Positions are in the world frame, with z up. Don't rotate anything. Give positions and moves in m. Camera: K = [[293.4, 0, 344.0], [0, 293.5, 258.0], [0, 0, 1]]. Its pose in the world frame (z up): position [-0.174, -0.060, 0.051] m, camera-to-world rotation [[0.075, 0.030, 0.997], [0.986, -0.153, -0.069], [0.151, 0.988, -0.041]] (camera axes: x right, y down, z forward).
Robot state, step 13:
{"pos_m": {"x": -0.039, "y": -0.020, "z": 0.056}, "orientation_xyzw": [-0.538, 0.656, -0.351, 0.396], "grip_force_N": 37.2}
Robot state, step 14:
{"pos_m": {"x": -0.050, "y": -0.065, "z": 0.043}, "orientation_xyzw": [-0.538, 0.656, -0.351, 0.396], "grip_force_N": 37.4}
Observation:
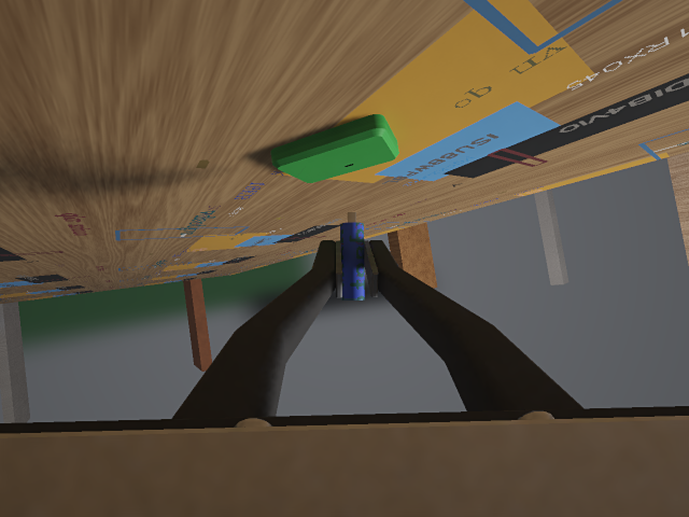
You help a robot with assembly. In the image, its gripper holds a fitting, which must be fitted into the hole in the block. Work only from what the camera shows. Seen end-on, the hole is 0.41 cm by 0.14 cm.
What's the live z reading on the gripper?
0.043

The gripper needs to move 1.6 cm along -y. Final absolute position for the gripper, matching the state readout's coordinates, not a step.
{"x": -0.050, "y": -0.081, "z": 0.043}
